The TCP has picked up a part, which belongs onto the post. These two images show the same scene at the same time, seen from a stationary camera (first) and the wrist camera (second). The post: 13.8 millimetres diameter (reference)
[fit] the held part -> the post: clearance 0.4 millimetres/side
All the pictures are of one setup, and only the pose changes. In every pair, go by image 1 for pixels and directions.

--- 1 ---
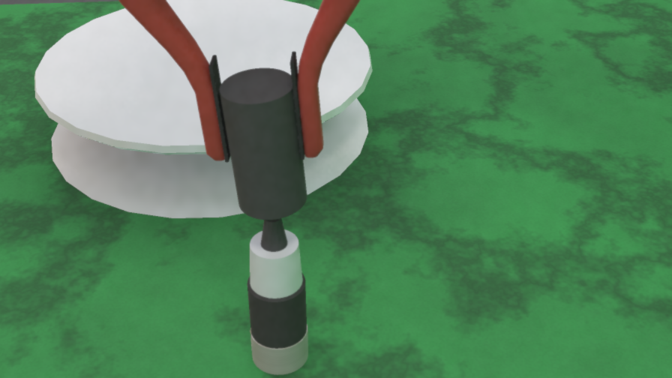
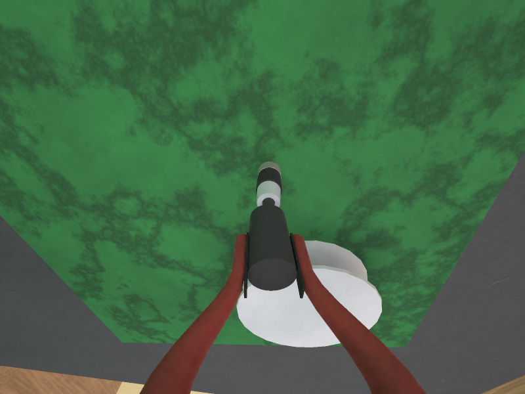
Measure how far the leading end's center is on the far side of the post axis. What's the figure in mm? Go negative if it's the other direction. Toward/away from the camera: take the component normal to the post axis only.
0.0
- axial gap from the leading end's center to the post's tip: 5.3 mm

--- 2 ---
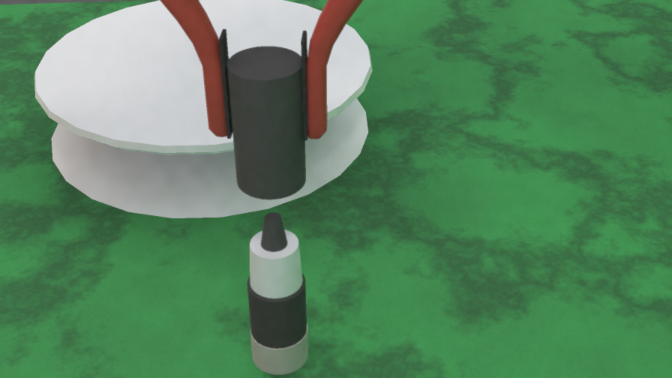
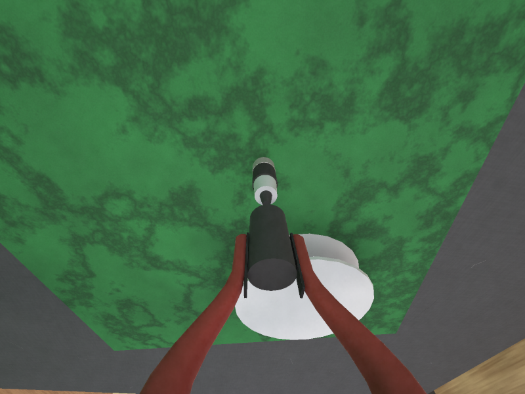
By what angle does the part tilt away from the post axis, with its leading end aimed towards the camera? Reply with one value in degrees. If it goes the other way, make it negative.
0
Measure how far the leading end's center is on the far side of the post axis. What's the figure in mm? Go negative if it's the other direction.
1.7
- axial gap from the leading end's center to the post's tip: 9.9 mm

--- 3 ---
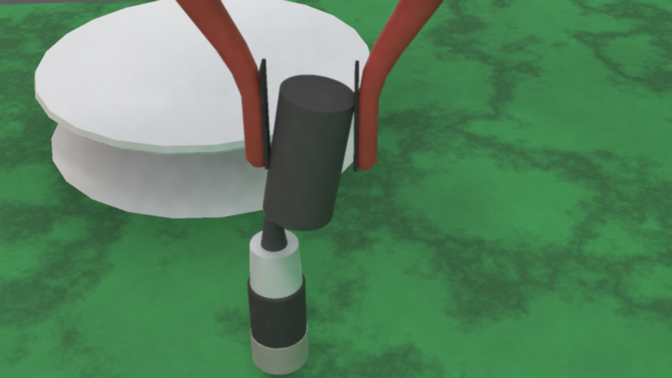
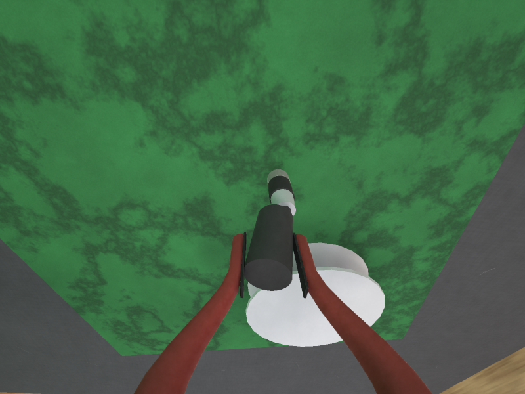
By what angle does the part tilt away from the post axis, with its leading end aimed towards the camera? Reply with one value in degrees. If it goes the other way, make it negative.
0
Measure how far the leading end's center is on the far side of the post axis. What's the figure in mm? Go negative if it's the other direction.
-7.0
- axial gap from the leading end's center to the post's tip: 6.9 mm

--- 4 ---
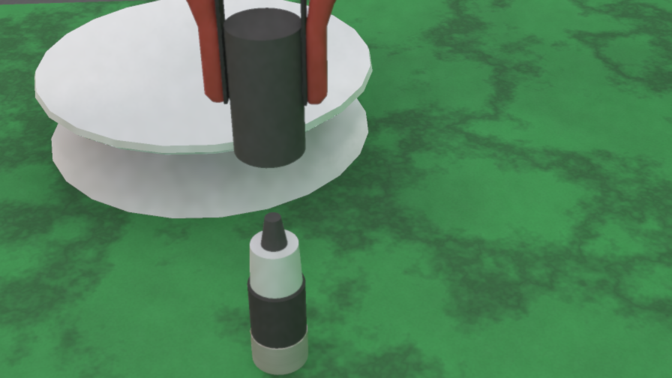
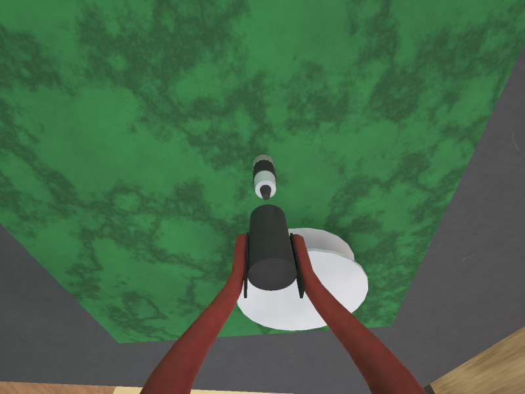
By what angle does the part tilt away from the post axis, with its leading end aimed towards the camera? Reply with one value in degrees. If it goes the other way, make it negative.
0
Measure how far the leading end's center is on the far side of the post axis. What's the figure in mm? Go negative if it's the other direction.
-0.1
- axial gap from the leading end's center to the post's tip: 20.0 mm

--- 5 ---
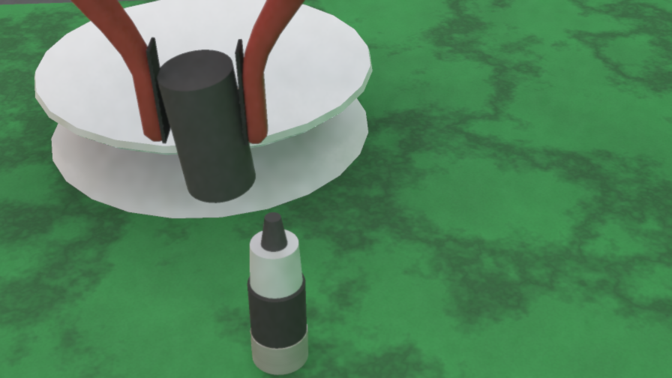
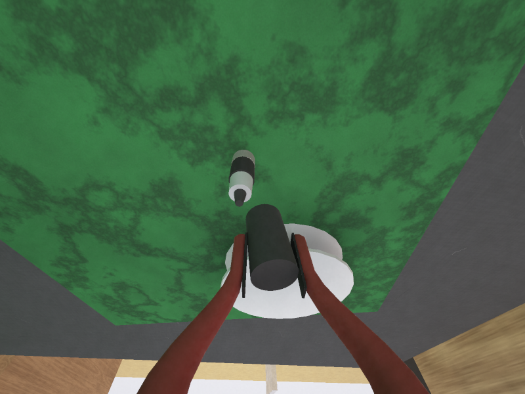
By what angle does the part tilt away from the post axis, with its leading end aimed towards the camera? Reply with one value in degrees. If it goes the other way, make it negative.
-4
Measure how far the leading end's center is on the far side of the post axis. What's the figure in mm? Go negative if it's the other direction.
2.7
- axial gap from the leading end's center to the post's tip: 10.1 mm

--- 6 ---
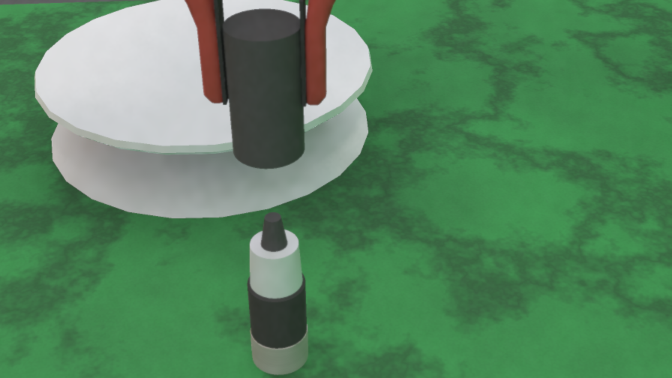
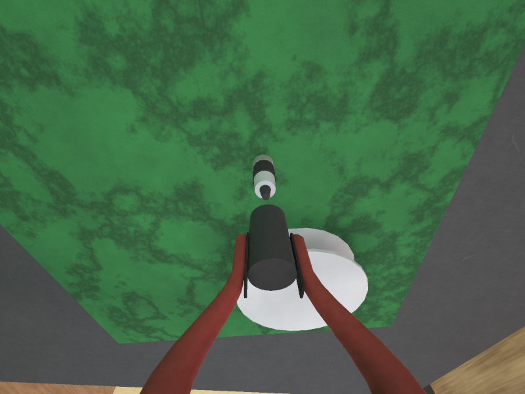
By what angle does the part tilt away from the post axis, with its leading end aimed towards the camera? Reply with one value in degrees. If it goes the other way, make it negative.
0
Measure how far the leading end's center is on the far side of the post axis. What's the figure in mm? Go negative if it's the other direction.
0.0
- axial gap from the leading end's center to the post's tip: 19.8 mm
